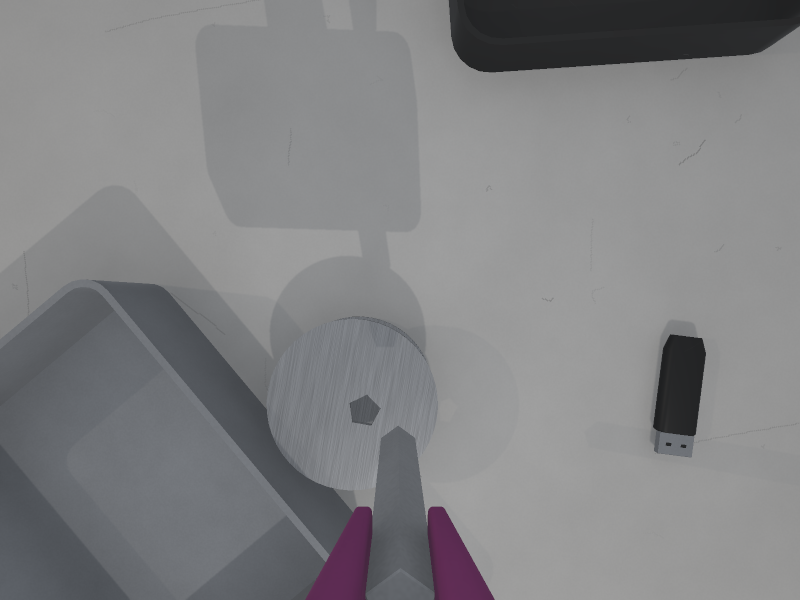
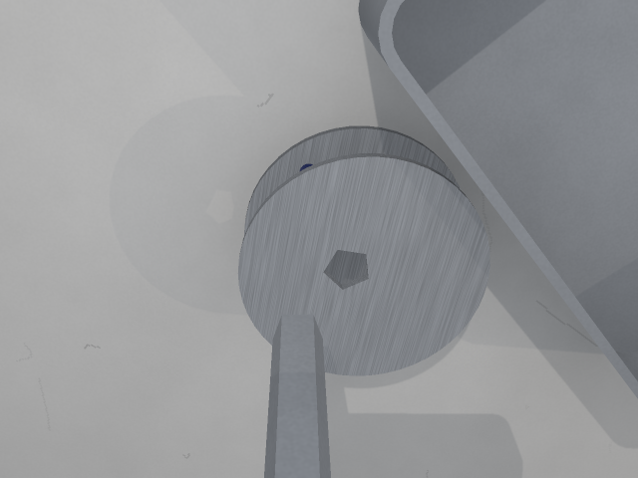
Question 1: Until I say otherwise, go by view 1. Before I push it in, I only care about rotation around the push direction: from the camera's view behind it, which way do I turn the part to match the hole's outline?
Clockwise
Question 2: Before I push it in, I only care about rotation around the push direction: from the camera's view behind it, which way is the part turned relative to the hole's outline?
Counterclockwise
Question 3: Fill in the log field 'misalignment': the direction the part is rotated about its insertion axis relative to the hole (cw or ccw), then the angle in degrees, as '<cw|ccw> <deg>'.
ccw 10.1
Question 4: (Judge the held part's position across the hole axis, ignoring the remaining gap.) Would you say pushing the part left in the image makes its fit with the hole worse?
No
